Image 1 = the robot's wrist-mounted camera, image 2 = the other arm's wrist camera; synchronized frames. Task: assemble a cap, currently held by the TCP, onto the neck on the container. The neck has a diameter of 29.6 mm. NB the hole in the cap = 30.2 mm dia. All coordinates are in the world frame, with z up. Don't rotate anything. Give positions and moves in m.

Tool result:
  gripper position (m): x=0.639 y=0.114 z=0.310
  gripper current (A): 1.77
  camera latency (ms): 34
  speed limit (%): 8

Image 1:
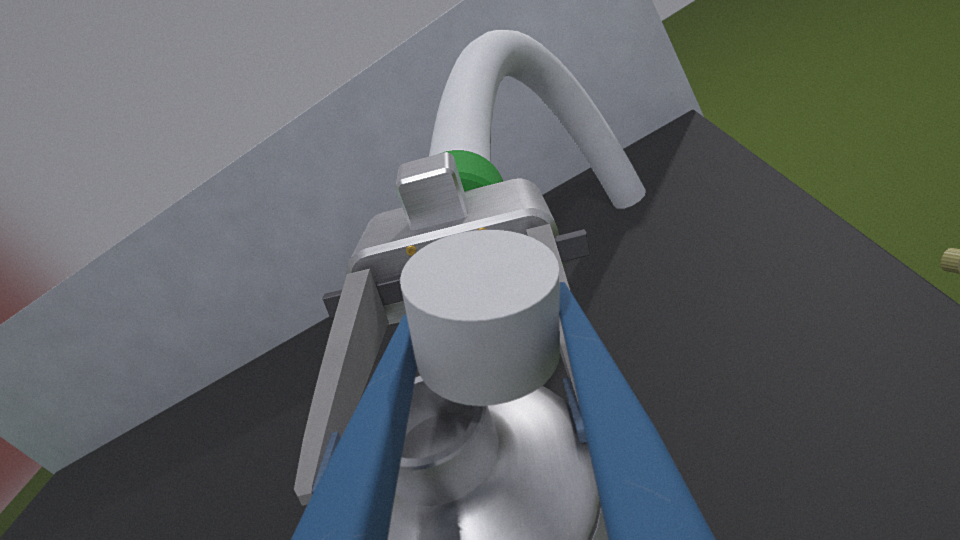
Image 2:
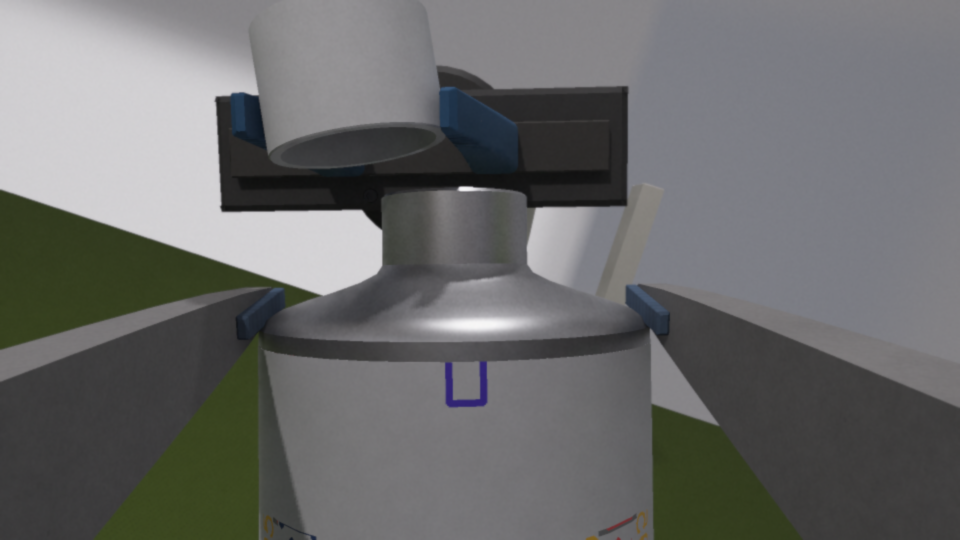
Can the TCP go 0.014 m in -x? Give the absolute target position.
x=0.625 y=0.114 z=0.310
